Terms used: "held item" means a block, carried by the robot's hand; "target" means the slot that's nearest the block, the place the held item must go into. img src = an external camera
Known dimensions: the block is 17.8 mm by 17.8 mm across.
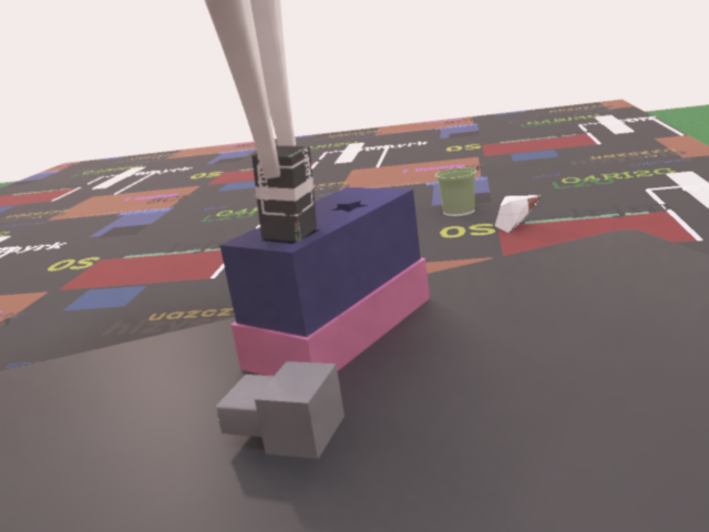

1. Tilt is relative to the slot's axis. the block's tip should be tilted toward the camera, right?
yes

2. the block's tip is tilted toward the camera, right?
no

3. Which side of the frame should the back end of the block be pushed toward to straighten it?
Left

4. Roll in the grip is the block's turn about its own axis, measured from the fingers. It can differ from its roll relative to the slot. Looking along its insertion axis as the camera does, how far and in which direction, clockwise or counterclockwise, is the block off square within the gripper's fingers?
It's 6.3° clockwise off square in the fingers.

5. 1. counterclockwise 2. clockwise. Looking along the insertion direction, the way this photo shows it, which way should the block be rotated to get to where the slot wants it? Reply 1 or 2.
2

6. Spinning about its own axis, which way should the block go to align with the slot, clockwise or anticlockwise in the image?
It should go clockwise.

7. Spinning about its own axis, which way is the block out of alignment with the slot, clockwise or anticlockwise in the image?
It's out anticlockwise.
